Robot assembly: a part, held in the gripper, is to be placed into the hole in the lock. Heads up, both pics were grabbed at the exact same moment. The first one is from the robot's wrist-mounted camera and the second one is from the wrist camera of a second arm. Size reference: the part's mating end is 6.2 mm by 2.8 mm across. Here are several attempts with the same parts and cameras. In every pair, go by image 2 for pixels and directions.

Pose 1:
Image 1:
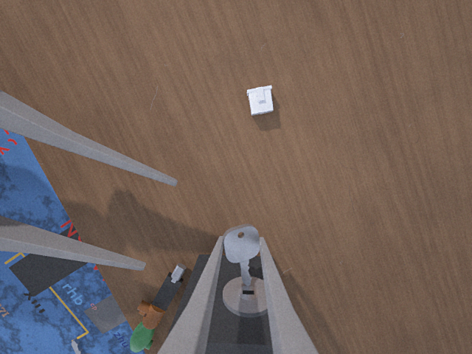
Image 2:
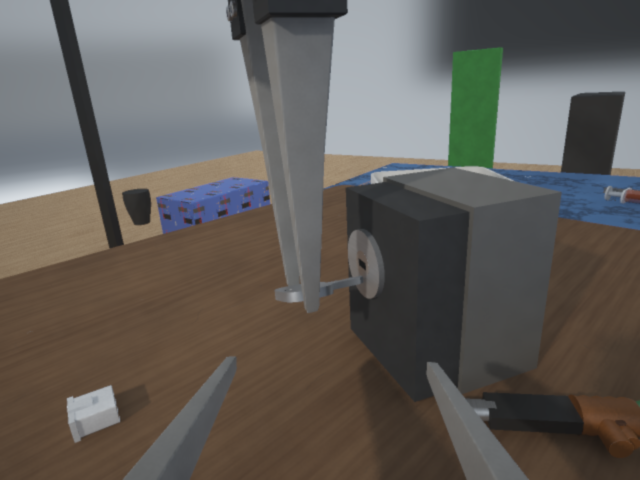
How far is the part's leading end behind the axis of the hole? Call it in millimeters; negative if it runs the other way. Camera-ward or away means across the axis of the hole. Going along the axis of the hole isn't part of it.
3.2

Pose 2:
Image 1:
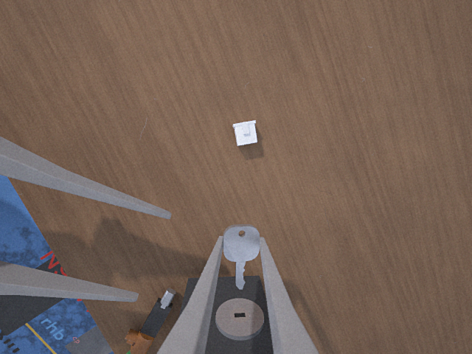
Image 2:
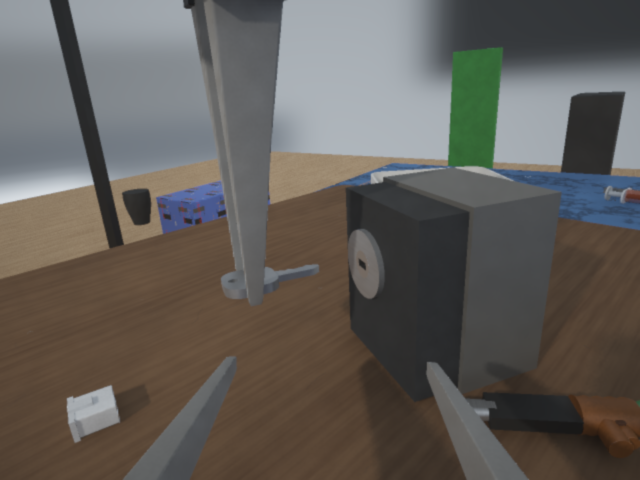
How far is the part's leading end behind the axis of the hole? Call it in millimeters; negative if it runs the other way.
-1.1
